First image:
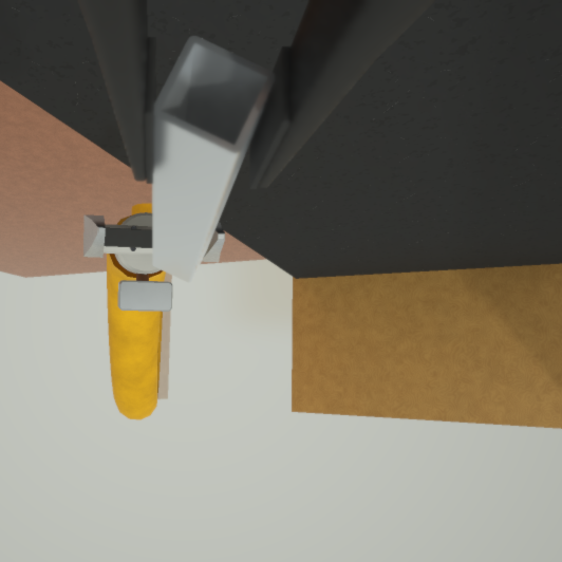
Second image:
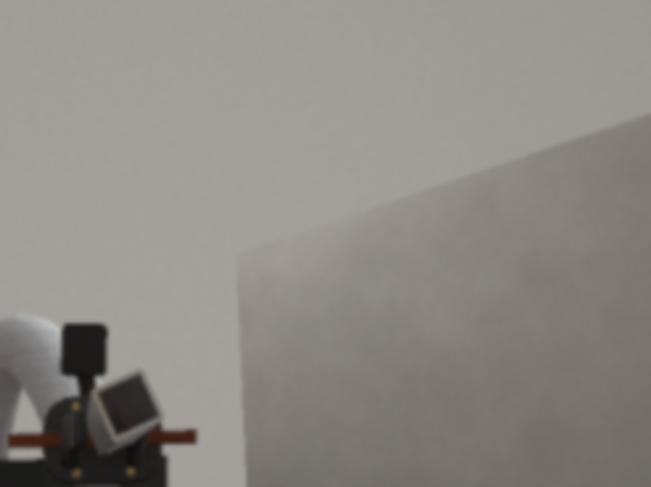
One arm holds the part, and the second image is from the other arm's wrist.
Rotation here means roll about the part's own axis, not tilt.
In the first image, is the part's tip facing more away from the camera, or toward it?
away

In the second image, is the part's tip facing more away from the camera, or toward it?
toward

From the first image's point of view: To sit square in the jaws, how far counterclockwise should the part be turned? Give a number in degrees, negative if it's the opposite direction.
23

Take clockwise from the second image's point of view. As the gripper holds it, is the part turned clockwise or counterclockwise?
counterclockwise

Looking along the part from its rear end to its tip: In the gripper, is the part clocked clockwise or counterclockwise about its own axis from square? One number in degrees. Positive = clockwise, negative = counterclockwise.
23

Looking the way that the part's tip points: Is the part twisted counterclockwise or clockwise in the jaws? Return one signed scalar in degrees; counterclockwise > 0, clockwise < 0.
-23
